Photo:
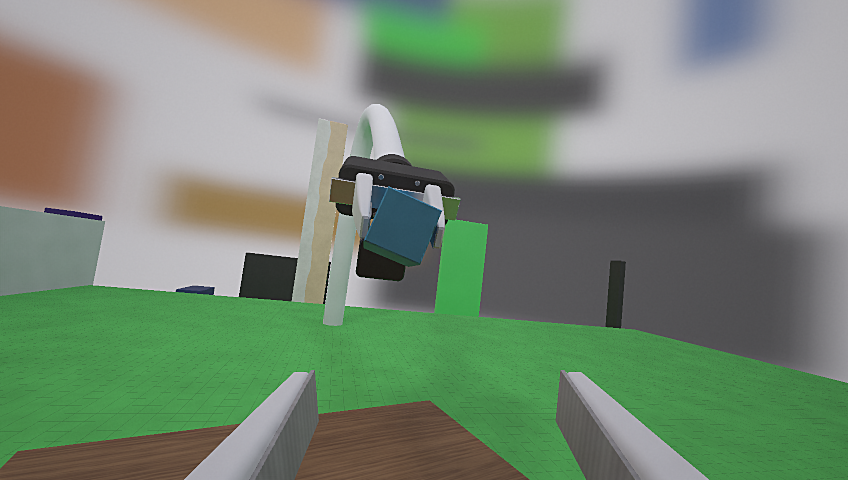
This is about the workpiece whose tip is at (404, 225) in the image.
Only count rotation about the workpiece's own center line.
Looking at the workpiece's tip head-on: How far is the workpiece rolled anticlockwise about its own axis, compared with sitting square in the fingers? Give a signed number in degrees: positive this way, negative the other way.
-16.1
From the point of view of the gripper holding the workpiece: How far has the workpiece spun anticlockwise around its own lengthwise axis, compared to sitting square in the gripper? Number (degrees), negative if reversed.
16.1
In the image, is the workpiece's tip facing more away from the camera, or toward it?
Toward
